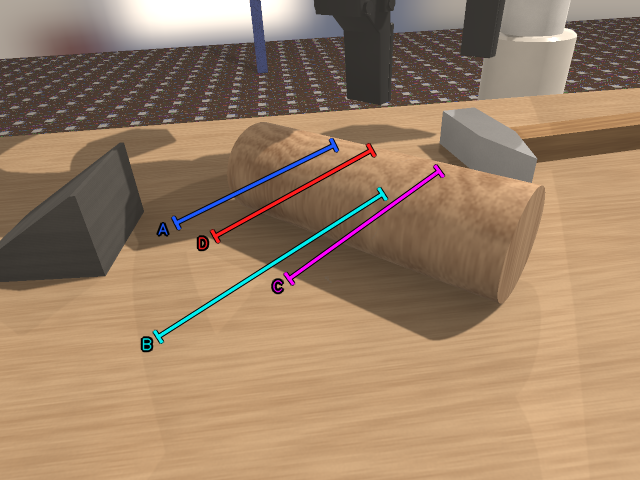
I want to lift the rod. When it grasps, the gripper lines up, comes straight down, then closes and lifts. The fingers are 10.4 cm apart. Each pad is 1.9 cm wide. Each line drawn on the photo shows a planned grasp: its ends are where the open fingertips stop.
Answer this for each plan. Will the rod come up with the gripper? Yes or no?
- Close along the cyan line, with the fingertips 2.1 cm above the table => No
